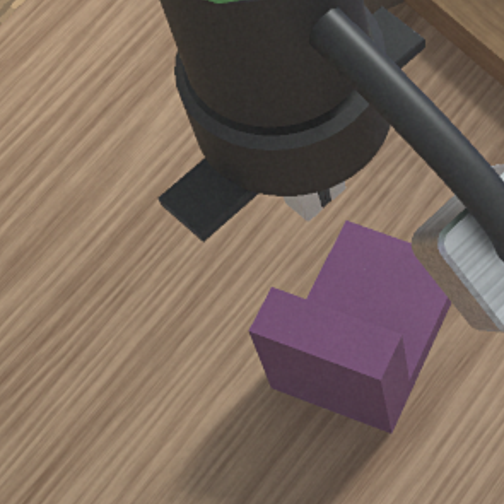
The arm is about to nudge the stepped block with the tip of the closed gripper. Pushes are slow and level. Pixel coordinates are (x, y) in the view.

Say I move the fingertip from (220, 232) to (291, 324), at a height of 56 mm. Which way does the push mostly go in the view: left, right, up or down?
down

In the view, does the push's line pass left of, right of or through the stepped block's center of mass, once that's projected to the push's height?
Left of it

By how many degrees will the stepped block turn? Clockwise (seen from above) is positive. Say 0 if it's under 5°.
-21
